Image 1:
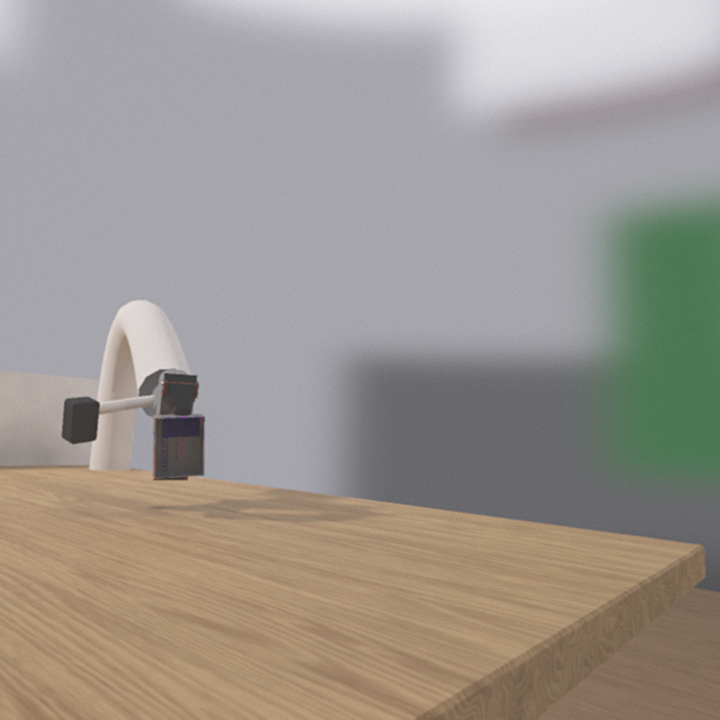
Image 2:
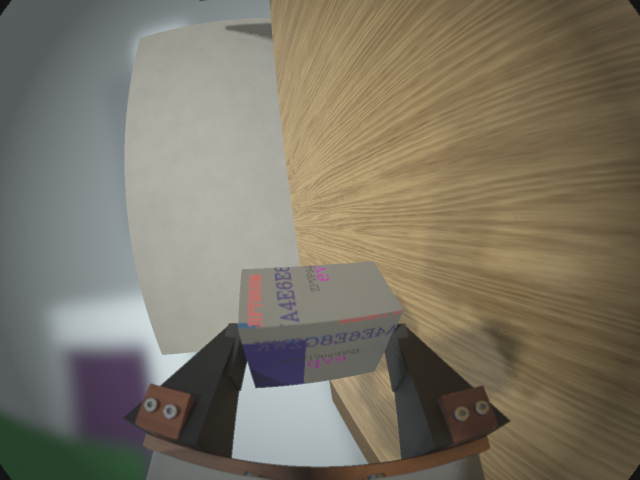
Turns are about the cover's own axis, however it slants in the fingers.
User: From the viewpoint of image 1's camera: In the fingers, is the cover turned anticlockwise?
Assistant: yes

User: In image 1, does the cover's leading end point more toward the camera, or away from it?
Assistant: toward
